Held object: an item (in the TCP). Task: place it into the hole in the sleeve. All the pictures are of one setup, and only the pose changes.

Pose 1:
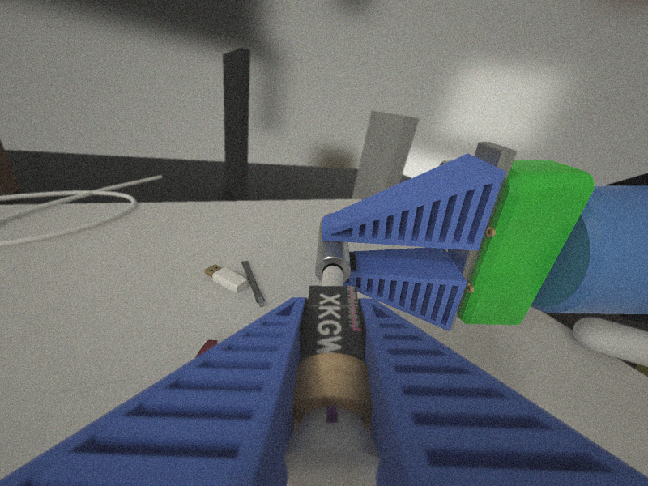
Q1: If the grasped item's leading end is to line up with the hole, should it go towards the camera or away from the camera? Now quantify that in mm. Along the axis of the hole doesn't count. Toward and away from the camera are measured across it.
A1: Away, 3 mm

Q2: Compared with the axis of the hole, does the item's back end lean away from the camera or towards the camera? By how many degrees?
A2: Away, 0.3 deg
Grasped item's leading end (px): [332, 273]

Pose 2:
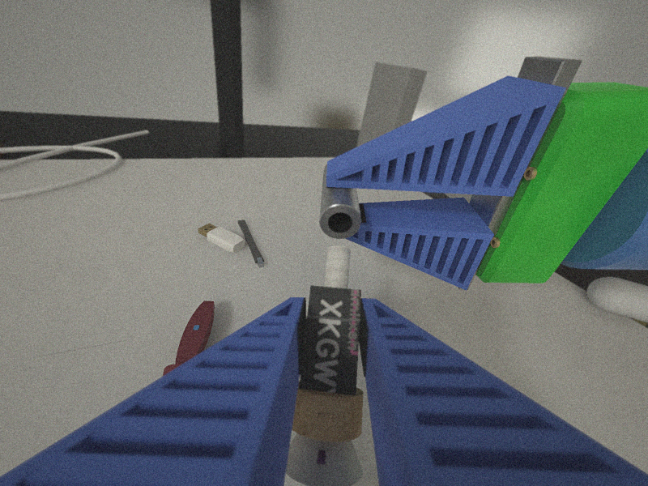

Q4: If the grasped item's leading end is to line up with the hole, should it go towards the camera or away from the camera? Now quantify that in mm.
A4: Towards, 7 mm

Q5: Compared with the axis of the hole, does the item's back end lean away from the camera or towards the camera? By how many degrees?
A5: Away, 32.8 deg
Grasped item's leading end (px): [339, 249]
